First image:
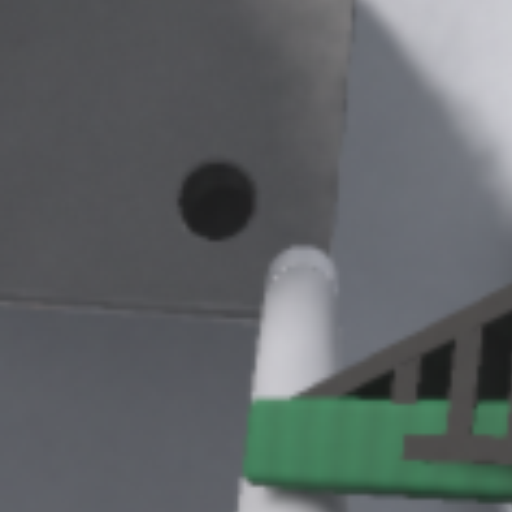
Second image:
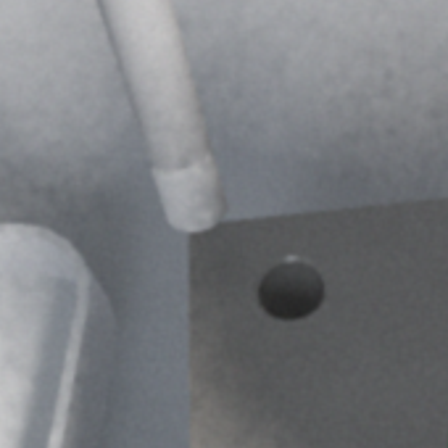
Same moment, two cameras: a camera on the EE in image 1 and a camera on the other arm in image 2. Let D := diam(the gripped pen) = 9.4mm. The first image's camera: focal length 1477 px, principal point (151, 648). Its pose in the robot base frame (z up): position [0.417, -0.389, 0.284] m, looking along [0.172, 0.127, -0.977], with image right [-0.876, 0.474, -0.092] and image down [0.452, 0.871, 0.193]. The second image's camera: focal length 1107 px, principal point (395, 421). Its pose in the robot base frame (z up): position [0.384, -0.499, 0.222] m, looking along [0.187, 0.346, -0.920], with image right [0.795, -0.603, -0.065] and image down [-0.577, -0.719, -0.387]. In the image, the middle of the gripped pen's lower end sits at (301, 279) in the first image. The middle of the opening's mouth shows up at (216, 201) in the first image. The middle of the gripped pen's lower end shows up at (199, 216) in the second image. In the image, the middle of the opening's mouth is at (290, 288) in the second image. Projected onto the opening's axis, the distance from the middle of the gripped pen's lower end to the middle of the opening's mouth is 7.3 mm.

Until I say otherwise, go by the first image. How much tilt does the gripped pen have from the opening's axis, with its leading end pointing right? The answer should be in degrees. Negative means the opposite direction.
0.6
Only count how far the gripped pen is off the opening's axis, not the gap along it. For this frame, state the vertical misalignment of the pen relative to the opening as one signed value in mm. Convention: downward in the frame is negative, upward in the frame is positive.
-11.1 mm
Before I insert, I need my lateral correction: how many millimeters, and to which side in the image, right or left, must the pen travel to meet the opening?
12.0 mm, left
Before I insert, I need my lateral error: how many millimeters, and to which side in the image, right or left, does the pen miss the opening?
12.0 mm, right
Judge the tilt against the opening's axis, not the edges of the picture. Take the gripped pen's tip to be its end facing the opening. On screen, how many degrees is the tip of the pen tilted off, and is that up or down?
16.4°, up
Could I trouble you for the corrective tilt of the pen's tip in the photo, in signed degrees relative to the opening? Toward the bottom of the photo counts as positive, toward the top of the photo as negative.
+16.4°
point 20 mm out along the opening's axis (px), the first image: (208, 184)
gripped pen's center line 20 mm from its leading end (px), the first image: (300, 318)
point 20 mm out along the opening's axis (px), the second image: (269, 217)
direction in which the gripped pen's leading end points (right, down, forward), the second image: [0.10, 0.63, 0.77]
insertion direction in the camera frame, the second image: [0.07, 0.39, 0.92]
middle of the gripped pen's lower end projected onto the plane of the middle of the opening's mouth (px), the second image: (209, 241)
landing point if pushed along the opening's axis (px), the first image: (301, 282)
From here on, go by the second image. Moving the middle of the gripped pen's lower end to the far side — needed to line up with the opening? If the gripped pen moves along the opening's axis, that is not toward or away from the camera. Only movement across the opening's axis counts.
no
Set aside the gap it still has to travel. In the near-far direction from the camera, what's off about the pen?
It's too far from the camera.
